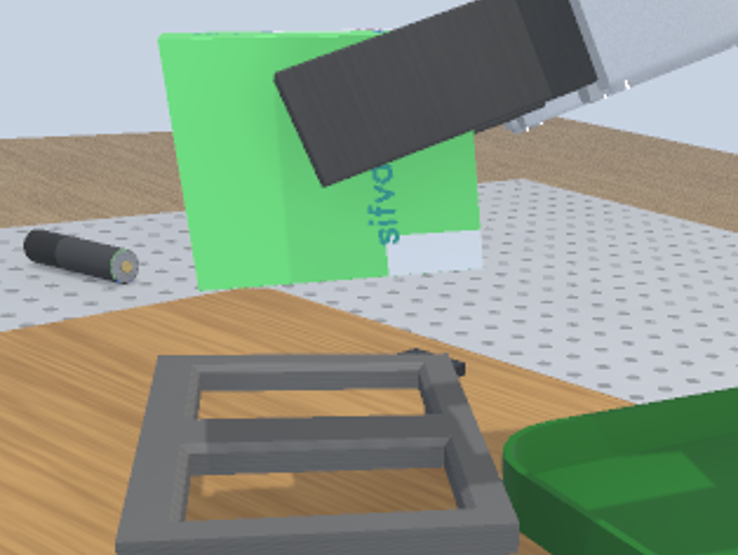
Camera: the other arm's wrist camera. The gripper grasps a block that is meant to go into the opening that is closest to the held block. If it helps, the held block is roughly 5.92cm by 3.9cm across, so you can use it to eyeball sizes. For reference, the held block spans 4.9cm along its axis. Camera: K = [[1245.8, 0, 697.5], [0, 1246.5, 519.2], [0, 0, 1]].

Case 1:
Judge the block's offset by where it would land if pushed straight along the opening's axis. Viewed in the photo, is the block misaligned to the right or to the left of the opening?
Right

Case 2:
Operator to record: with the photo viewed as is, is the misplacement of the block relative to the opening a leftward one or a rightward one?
Rightward

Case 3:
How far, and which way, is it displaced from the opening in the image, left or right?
5 mm right

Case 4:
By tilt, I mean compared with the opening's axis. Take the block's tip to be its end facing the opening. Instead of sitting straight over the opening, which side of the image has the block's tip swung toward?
Right

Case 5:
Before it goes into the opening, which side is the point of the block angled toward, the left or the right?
It's angled toward the right.

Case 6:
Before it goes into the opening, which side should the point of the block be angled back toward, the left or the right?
It should be angled back toward the left.

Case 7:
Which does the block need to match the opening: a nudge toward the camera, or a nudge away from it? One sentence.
It needs a nudge toward the camera.

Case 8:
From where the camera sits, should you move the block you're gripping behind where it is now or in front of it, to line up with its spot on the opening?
In front

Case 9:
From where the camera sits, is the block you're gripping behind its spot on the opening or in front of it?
Behind

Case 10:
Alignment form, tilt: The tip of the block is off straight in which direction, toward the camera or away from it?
The tip is off straight by 3° toward the camera.

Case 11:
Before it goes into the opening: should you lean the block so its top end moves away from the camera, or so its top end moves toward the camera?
toward
